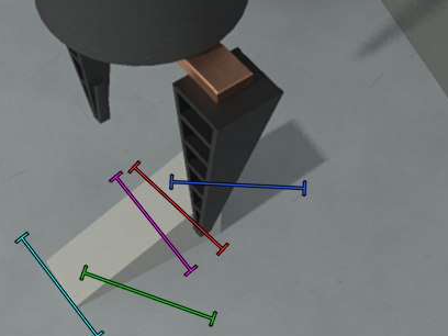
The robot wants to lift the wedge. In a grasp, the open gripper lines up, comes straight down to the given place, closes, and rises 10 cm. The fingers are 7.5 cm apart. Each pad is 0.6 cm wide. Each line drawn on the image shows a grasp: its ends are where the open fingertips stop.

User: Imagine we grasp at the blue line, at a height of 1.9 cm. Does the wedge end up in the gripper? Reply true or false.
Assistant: false
